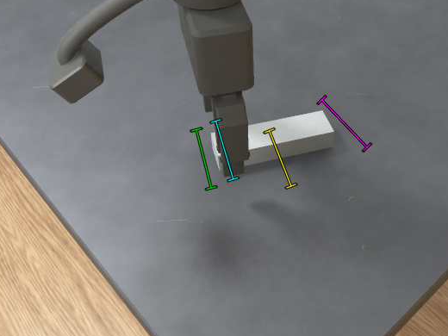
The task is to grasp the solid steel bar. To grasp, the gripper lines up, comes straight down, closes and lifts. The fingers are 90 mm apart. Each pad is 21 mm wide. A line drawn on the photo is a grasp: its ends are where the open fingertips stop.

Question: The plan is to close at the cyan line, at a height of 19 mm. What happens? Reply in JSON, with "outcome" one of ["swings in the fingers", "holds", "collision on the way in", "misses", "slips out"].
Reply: {"outcome": "swings in the fingers"}
